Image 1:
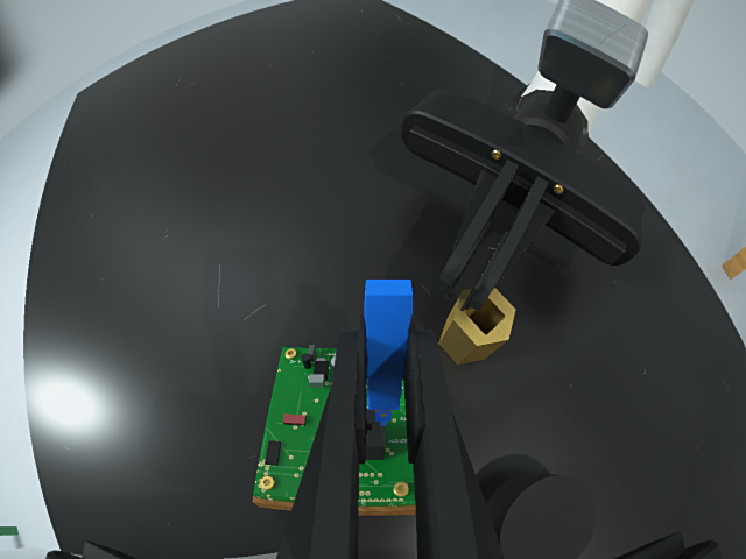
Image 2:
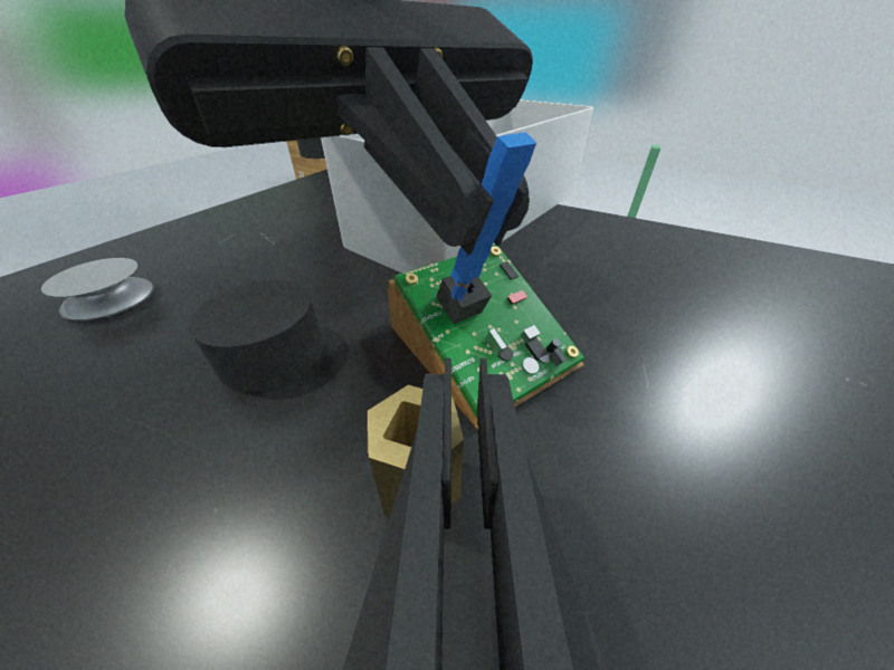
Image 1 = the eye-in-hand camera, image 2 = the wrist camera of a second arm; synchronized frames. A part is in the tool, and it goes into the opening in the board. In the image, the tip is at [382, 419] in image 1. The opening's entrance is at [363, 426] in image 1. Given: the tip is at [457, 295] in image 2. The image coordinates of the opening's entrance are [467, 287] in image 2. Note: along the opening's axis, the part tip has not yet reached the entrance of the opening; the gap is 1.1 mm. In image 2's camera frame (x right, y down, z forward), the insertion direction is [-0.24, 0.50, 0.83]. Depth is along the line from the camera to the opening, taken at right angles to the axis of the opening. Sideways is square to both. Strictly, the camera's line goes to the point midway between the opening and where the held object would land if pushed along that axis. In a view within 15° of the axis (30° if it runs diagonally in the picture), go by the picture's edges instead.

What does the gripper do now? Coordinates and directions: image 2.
Shift the part 2.2 mm right and 7.2 mm to the far side. Then guide it straight in.
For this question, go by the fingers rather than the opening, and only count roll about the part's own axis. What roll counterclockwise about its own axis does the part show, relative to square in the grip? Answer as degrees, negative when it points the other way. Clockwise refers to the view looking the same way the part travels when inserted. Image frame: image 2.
0.0
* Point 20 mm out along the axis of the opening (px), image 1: [361, 399]
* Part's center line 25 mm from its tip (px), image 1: [384, 384]
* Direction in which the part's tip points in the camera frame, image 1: [0.00, 0.75, 0.67]
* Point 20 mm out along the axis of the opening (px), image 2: [482, 255]
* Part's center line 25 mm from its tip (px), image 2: [474, 252]
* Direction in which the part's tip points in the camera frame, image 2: [-0.22, 0.53, 0.82]
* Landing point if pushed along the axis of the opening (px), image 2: [456, 297]
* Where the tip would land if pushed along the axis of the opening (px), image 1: [382, 420]
